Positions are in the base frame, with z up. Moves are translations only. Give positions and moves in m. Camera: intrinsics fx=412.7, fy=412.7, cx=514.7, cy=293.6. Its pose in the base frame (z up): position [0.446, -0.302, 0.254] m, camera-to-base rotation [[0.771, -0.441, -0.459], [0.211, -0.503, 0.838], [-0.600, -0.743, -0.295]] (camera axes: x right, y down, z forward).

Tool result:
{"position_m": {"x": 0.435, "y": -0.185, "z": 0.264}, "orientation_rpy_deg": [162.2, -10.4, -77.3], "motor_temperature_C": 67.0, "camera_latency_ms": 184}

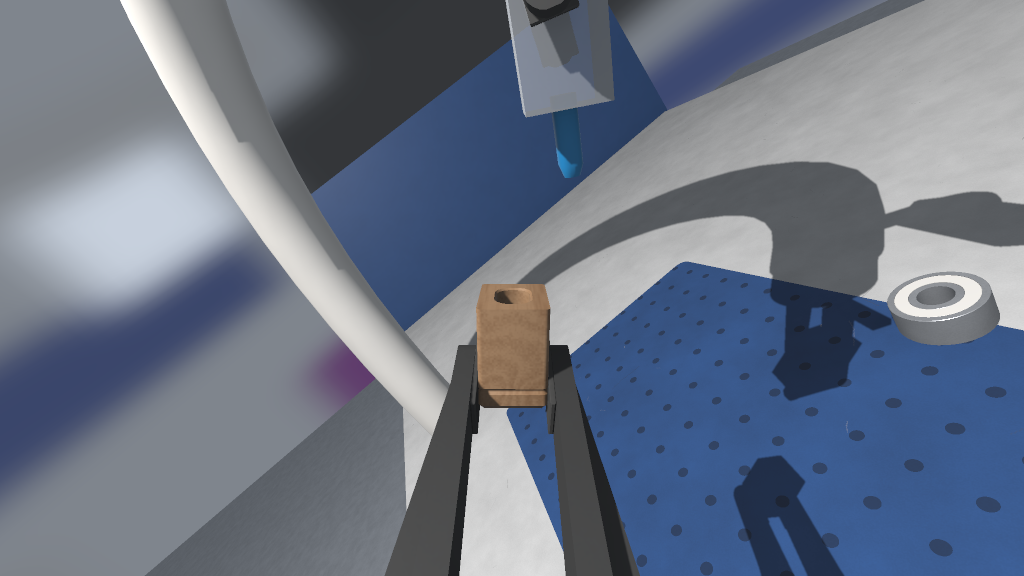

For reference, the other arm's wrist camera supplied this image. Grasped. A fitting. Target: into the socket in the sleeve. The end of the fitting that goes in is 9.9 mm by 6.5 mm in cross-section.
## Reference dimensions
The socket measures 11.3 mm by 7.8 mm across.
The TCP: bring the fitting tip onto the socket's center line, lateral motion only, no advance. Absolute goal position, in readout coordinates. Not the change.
{"x": 0.432, "y": -0.218, "z": 0.276}
